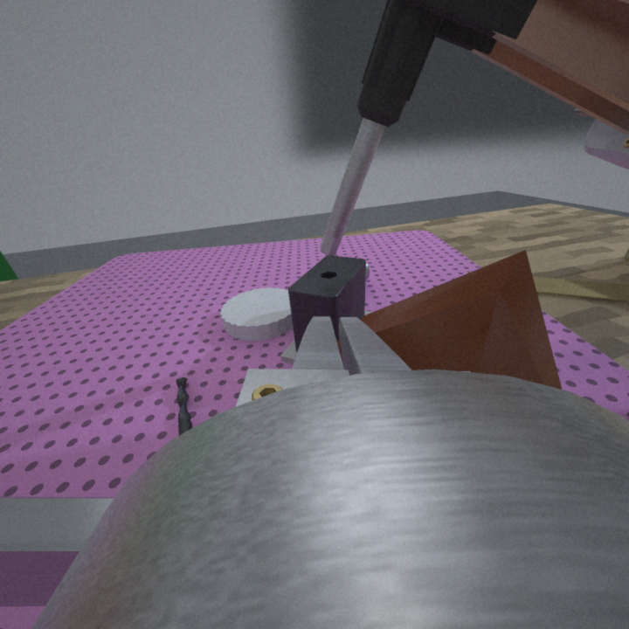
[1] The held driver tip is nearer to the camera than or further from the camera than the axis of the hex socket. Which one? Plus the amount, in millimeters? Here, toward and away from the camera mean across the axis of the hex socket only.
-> 0 mm

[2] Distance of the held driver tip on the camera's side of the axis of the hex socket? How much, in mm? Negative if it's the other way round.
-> 0

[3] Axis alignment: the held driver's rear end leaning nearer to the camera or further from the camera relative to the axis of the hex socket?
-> Nearer

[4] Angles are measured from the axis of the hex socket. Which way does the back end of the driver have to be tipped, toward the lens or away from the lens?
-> Away from the lens

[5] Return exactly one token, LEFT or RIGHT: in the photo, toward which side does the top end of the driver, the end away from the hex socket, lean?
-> RIGHT

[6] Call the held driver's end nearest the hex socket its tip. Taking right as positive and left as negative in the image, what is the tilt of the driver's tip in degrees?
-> -21°
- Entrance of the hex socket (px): (328,275)
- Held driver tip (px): (327,251)
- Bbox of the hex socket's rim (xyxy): [320, 271, 337, 278]
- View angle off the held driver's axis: 66 degrees
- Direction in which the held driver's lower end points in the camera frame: [-0.29, 0.75, 0.59]
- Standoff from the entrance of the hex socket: 13 mm
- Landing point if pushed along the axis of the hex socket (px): (328,275)
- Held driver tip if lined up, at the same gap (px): (327,251)
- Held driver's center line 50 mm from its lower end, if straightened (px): (322,143)
